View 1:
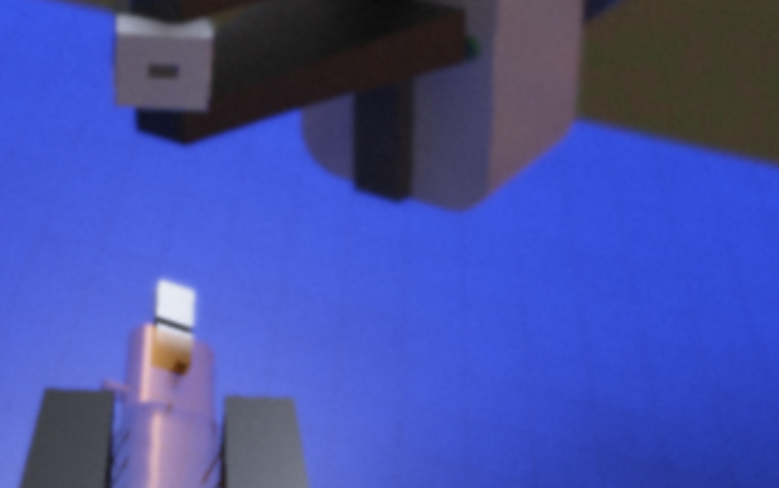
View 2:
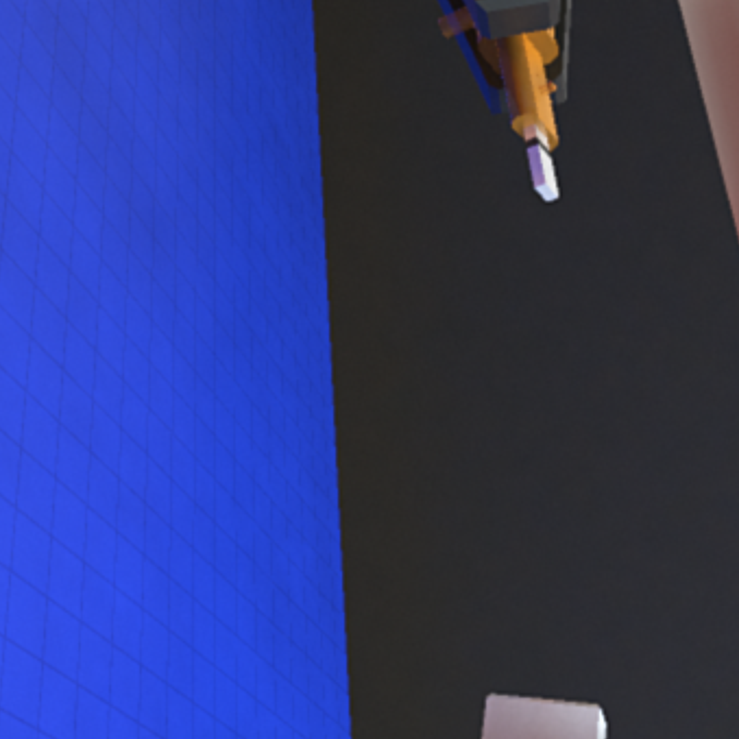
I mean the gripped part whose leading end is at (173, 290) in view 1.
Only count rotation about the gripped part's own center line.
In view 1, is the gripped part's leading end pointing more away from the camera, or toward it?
away
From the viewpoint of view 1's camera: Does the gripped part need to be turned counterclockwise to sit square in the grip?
yes
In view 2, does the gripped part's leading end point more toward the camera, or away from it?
toward
